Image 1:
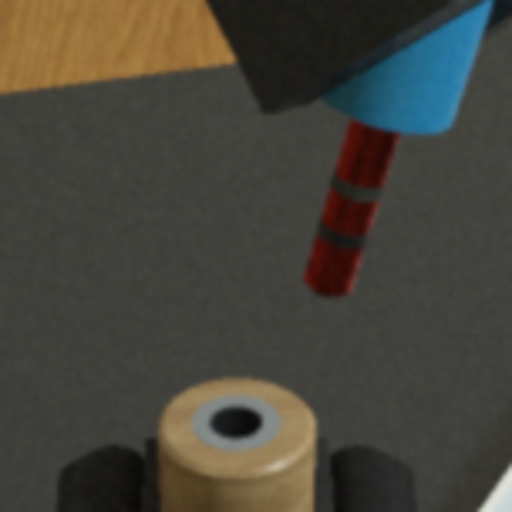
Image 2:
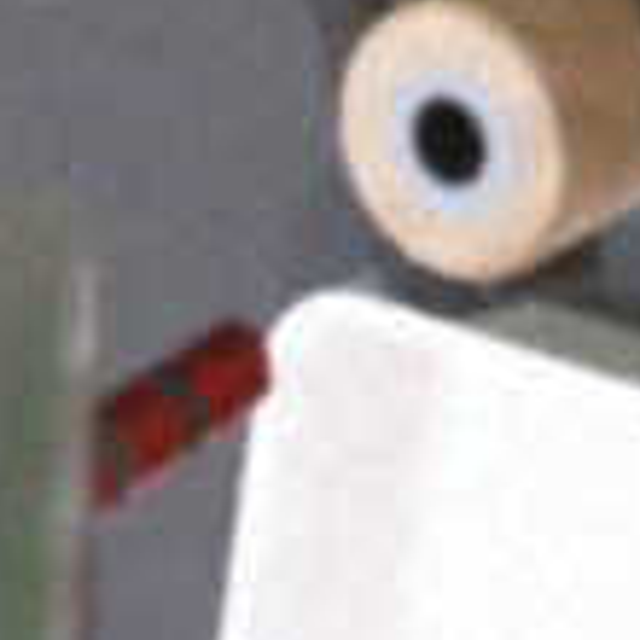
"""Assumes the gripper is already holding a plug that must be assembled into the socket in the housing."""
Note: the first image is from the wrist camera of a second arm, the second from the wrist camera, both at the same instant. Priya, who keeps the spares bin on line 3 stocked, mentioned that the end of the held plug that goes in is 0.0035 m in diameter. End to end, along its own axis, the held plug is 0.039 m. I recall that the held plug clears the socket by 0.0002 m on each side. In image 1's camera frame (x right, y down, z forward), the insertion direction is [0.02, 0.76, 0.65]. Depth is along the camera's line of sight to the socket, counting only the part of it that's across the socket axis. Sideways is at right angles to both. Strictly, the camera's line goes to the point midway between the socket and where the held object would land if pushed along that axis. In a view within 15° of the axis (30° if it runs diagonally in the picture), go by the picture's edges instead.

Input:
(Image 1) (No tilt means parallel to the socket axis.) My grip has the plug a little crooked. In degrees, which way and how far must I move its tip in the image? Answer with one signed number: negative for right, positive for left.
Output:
-14°
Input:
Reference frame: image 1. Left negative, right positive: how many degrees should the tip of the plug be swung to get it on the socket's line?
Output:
14°
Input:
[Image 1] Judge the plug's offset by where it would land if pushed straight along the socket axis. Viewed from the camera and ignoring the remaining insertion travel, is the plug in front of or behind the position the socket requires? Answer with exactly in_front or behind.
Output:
behind
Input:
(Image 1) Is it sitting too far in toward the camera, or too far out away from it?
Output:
Too far out away from it
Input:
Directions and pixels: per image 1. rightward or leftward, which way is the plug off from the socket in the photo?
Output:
rightward
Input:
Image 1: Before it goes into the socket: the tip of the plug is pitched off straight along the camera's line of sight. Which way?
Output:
Toward the lens
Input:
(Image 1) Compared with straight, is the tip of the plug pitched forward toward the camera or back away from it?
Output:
The tip is pitched forward toward the camera.
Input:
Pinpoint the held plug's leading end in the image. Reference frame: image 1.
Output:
[325, 289]
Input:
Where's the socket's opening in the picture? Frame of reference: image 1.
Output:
[236, 422]
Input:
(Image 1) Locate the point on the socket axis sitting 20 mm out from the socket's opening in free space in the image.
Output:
[234, 173]
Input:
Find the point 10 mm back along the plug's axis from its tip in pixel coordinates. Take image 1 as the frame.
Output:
[365, 158]
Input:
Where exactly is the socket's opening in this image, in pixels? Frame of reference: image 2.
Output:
[449, 141]
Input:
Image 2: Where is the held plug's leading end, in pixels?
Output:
[255, 354]
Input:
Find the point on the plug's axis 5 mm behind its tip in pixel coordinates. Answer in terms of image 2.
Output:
[158, 417]
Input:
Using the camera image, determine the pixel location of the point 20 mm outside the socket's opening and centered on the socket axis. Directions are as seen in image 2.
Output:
[125, 296]
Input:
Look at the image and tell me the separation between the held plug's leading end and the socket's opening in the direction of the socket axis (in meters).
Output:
0.0083
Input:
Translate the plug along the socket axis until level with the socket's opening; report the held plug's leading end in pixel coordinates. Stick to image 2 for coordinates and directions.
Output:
[378, 287]
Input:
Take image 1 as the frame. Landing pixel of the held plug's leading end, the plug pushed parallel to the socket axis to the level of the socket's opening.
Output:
[321, 385]
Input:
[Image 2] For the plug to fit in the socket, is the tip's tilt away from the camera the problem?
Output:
No
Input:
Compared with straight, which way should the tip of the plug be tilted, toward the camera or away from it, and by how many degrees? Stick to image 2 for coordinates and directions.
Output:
Away from the camera, 14°
